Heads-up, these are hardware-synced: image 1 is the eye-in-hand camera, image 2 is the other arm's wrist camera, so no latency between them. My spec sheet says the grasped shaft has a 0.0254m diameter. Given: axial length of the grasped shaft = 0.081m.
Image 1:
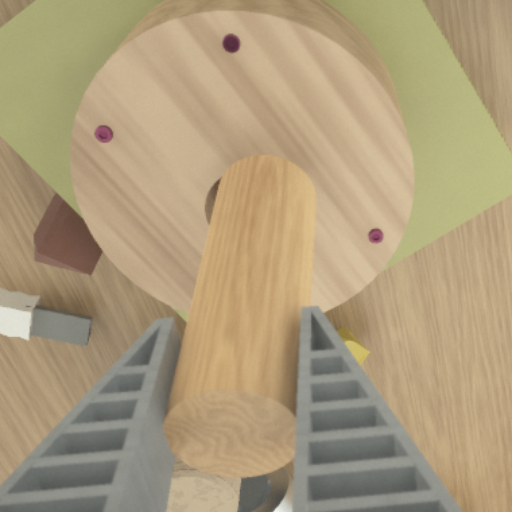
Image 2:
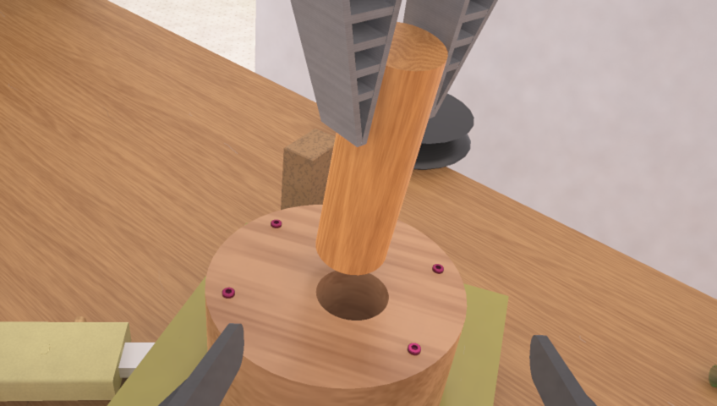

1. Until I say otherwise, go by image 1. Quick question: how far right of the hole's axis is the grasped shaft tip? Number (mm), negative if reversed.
3.6
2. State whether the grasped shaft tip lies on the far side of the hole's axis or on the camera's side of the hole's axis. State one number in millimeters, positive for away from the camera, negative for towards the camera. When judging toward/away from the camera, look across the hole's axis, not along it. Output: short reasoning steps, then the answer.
Image 1: tip at (267, 197), hole at (251, 212)
Image 2: tip at (351, 247), hole at (352, 293)
Let g be the gap along the axis, d the offset away from image 1's camera, and s the offset to the right in image 1
s ≈ 3.6 mm
In image 1 it looks -4.5 mm out along the axis: 0.44 g + 0.9 d - 0.02 s = -4.5
In image 2 it looks 16.0 mm out along the axis: 0.72 g - 0.58 d + 0.38 s = 16.0
Solving: g = 11.7 mm, d = -10.7 mm
Answer: -10.7
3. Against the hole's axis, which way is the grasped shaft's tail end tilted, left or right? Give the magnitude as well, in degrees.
0°
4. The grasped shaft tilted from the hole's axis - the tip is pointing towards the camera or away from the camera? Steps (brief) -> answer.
If it were straight, the grasped shaft would be seen about 25° from end-on
It's seen about 33° from end-on
Its tail end leans 33 - 25 = 8° away from the camera, so its tip points towards the camera
Answer: Towards
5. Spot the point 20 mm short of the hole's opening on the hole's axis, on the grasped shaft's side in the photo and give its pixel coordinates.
(246, 245)
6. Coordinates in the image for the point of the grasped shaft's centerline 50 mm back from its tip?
(249, 325)
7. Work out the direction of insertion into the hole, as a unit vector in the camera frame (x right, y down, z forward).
[-0.10, -0.56, 0.82]
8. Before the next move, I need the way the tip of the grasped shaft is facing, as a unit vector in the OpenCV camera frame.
[-0.06, -0.67, 0.74]
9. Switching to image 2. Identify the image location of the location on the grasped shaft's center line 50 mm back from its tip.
(379, 135)
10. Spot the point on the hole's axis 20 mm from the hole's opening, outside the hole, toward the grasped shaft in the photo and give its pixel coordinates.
(358, 249)
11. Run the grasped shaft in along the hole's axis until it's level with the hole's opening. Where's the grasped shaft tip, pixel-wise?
(348, 271)
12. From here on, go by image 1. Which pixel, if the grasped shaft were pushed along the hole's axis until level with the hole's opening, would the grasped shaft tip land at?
(270, 179)
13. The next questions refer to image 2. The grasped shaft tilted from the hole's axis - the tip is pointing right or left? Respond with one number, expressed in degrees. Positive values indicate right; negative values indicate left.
-4
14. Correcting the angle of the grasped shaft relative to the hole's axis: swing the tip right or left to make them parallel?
Right
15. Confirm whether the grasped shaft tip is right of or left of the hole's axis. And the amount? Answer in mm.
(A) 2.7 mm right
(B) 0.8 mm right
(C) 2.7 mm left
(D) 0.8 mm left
C
